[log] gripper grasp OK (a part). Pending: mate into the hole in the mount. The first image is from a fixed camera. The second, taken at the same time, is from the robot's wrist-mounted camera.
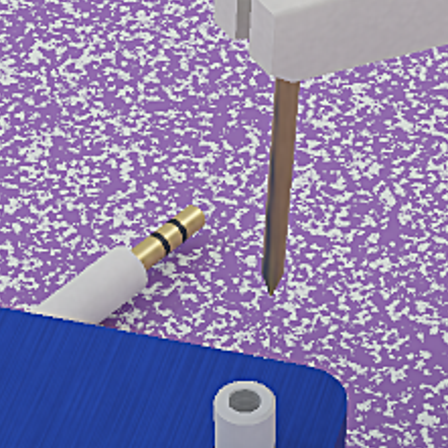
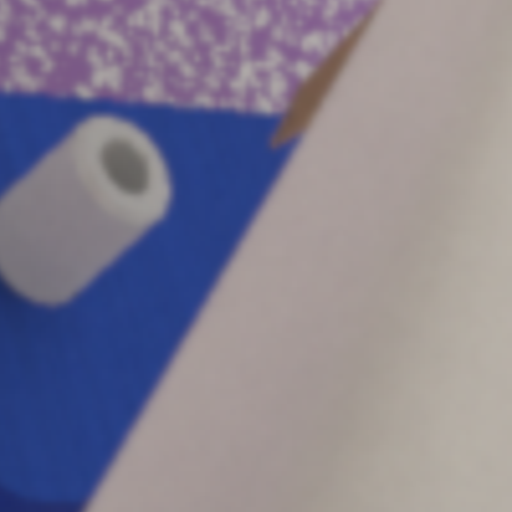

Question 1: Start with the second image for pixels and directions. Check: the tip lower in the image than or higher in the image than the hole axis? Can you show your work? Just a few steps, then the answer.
Tip at (272, 145), hole at (126, 165)
Gap along the axis ≈ 9.4 mm
Pushed straight in, it lands at (142, 261)
Its miss has a component of 82.3 px down in the image
Scale that way ≈ 20.4 px/mm
Offset = 82.3 / 20.4 = 4.0 mm
Answer: lower

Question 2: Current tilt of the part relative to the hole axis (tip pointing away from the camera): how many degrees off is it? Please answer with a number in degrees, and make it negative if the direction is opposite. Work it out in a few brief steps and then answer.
Tip at (272, 145)
10 mm back along its center line: (402, 8)
If it were straight, that would be at (414, 18)
The difference has a component of 2.7 px closer to the camera
At about 10.98 px/mm, that's 2.7 / 10.98 = 0.2 mm
Its rear end leans asin(0.2 / 10) = 1° that way, so its tip points farther from the camera
Answer: 1

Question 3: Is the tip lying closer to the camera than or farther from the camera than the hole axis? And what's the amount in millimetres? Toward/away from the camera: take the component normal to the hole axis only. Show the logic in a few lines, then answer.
The second image: tip at (272, 145), hole at (126, 165)
The first image: tip at (270, 295), hole at (245, 399)
Let g be the gap along the axis, d the offset away from the second image's camera, and s the offset downward in the second image
s ≈ 4.0 mm
In the second image it looks 5.5 mm out along the axis: 0.81 g + 0.58 d - 0.01 s = 5.5
In the first image it looks 2.4 mm across the axis (right is positive): -0.96 d - 0.27 s = 2.4
Solving: g = 9.4 mm, d = -3.6 mm
Answer: 3.6 mm closer
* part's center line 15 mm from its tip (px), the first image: (279, 181)
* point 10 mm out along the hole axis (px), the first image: (245, 325)
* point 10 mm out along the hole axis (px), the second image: (259, 44)
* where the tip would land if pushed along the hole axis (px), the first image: (269, 364)
